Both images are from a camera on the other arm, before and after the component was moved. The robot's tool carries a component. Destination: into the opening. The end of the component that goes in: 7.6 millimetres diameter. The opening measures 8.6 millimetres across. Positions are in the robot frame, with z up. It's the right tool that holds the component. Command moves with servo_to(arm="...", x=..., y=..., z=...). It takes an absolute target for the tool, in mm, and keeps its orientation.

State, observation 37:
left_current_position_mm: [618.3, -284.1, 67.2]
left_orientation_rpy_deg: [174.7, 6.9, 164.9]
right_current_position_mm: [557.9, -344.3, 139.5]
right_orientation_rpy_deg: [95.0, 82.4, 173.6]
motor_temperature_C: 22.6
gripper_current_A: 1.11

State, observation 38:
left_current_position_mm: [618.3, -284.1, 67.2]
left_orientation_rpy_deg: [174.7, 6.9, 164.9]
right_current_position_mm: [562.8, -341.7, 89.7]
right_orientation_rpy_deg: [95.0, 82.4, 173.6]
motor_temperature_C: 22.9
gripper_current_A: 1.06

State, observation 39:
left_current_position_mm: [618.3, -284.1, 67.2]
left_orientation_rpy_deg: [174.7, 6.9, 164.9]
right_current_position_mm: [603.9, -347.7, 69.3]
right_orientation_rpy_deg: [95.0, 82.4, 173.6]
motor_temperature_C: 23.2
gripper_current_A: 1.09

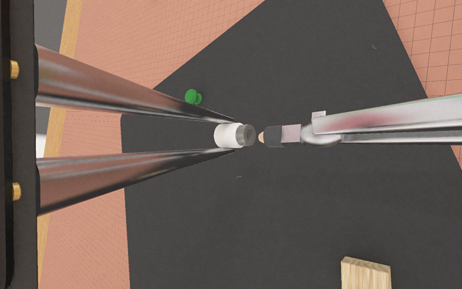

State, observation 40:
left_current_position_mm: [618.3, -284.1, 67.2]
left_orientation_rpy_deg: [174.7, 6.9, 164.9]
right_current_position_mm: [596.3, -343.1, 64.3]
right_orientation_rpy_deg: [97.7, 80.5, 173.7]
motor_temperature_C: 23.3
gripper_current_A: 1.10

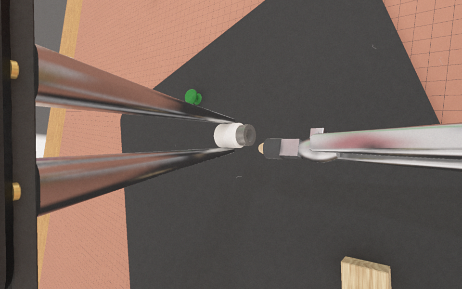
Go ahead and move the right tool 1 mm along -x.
servo_to(arm="right", x=595.3, y=-343.1, z=64.3)
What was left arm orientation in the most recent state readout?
[174.7, 6.9, 164.9]
